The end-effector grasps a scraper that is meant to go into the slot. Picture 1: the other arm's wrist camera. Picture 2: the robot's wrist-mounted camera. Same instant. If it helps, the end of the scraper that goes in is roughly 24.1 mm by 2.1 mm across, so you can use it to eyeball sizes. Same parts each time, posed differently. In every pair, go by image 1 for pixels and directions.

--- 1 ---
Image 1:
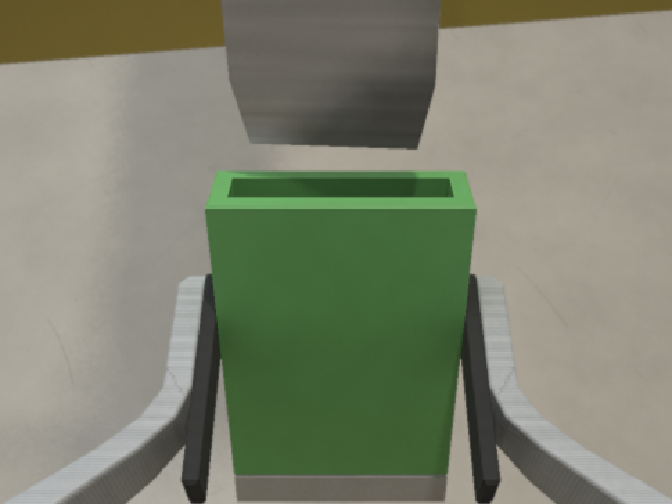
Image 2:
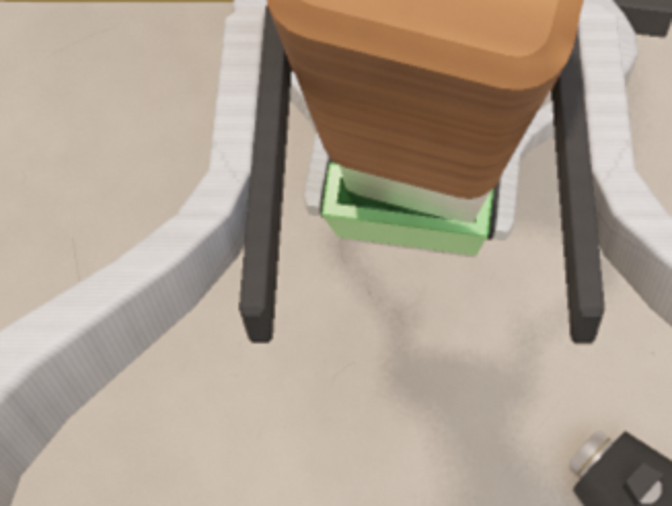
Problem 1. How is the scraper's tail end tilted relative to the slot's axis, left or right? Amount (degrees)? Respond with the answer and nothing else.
left, 1 deg
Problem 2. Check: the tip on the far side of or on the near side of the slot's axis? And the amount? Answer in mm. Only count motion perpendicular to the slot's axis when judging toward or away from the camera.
far side, 1.7 mm
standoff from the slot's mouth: 4.9 mm

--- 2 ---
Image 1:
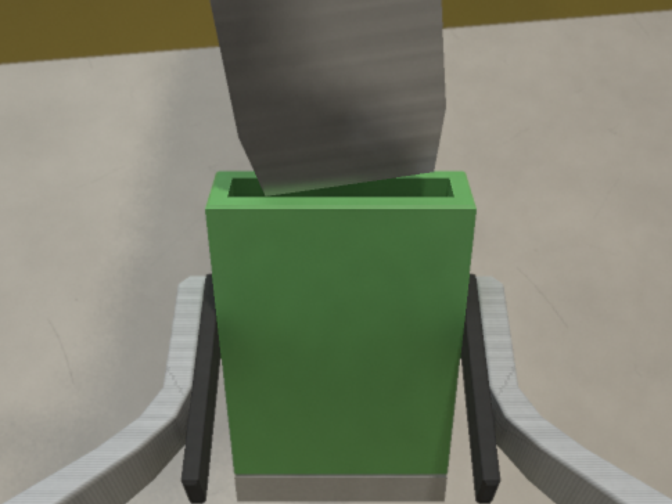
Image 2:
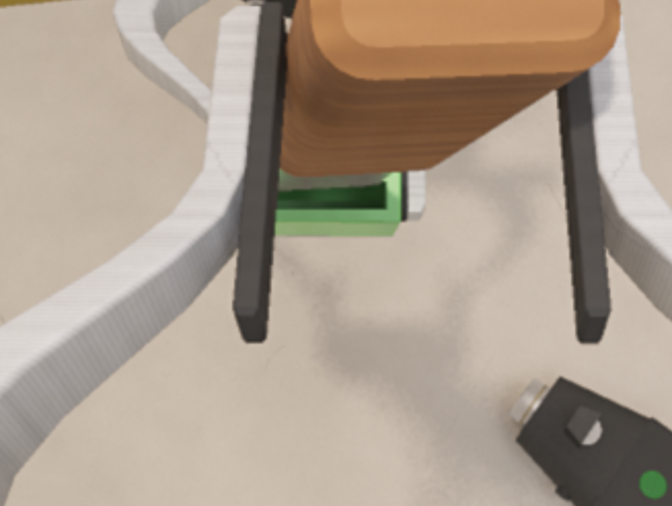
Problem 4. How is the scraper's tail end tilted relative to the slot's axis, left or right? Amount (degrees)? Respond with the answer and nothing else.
left, 7 deg
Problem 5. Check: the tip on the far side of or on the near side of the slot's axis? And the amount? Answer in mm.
near side, 1.6 mm
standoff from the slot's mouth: 1.4 mm

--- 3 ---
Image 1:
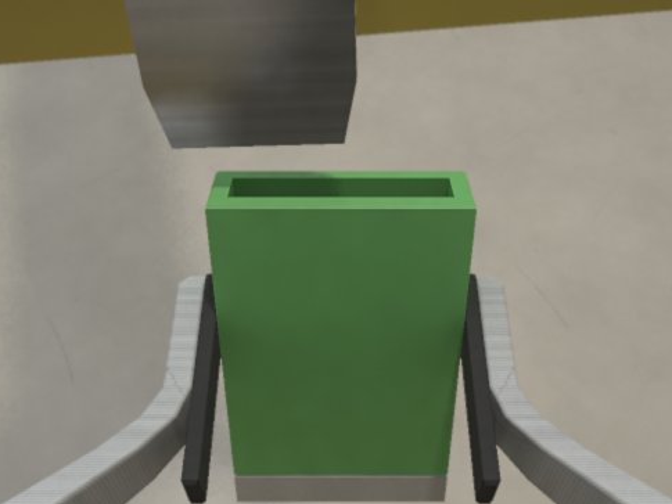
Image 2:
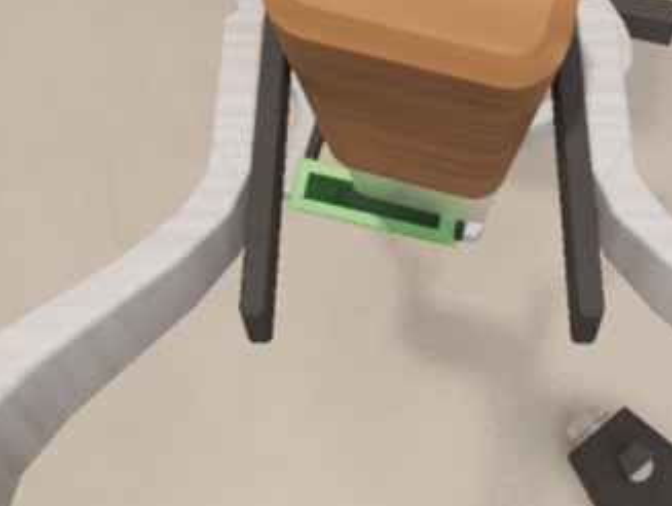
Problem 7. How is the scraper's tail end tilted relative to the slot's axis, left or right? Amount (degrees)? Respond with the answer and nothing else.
left, 3 deg
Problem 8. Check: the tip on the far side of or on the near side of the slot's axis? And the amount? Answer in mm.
near side, 0.1 mm
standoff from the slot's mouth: 5.9 mm
